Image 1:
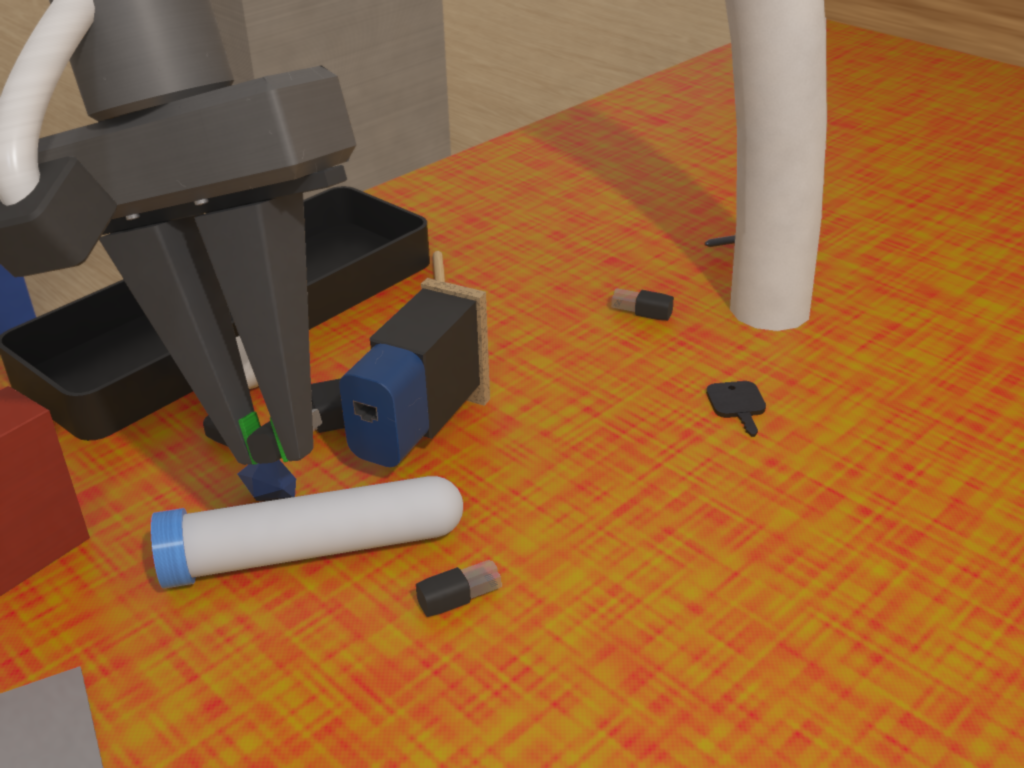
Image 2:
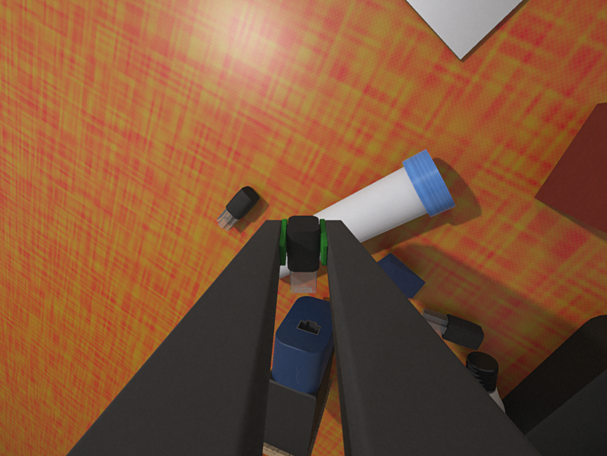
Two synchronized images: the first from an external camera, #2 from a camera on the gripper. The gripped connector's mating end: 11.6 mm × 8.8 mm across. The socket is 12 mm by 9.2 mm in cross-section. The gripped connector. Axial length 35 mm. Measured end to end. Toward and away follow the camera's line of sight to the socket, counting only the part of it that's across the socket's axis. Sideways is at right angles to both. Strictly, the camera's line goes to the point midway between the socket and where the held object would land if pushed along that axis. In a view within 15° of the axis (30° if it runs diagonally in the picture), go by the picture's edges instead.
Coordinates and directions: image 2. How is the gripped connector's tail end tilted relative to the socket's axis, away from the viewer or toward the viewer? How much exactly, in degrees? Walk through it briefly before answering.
Tip at [303, 288]
30 mm back along its center line: [303, 233]
If it were straight, that would be at [311, 227]
The difference has a component of 5.2 px toward the viewer
At about 0.85 px/mm, that's 5.2 / 0.85 = 6.1 mm
Its tail end leans asin(6.1 / 30) = 12° that way, so its tip points away from the viewer
So: toward, 12°

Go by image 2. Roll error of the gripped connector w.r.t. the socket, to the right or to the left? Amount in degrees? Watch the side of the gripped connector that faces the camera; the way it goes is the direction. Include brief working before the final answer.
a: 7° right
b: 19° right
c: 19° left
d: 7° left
Across its tip, its midline runs from [290, 288] to [316, 288]
Matched to the socket, that would run from [291, 285] to [315, 291]
So it's rolled about 19° to the right
So: b

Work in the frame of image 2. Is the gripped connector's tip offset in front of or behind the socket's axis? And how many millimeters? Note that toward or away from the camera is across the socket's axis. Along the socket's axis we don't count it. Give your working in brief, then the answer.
Image 2: tip at [303, 288], socket at [308, 327]
Image 1: tip at [309, 416], socket at [365, 410]
Let g be the gap along the axis, d the offset away from image 2's camera, and s the offset to the right in image 2
s ≈ -5.5 mm
In image 2 it looks 16.5 mm out along the axis: 0.78 g + 0.63 d + 0.01 s = 16.5
In image 1 it looks -15.2 mm across the axis (right is positive): 0.79 d - 0.61 s = -15.2
Solving: g = 40.2 mm, d = -23.5 mm
So: in front, 23.5 mm

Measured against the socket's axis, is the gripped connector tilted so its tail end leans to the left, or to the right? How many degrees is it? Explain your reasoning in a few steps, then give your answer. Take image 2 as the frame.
Tip at [303, 288]
30 mm back along its center line: [303, 233]
If it were straight, that would be at [311, 227]
The difference has a component of 6.4 px to the left
At about 2.4 px/mm, that's 6.4 / 2.4 = 2.7 mm
Its tail end leans asin(2.7 / 30) = 5° that way, so its tip points to the right
So: left, 5°

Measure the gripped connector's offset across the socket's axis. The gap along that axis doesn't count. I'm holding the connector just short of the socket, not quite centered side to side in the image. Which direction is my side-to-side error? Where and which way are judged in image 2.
Leftward.

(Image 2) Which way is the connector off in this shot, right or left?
It's off to the left.
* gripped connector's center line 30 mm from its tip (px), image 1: [268, 444]
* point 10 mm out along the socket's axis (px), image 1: [354, 422]
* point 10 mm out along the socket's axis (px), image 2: [310, 313]
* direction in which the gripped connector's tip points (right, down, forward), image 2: [0.00, 0.85, 0.52]
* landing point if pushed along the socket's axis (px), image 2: [294, 356]
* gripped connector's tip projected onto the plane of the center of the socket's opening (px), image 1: [360, 368]

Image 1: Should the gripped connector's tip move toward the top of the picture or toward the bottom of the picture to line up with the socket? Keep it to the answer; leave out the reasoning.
down
